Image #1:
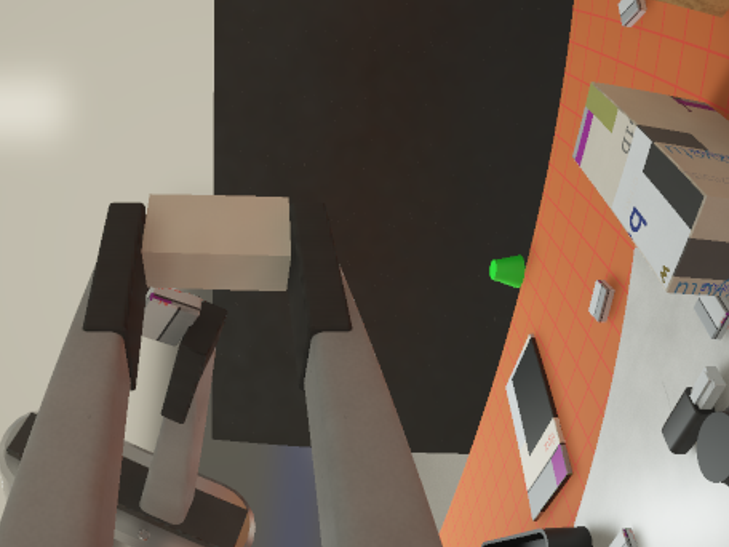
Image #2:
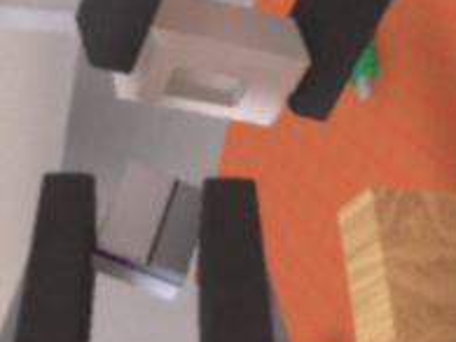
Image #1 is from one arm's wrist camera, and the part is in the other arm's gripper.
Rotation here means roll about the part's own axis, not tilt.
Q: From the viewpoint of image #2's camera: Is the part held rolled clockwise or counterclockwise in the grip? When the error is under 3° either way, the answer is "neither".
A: Clockwise
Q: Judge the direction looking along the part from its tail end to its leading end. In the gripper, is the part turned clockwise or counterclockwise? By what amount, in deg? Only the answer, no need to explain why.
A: 15.2° clockwise
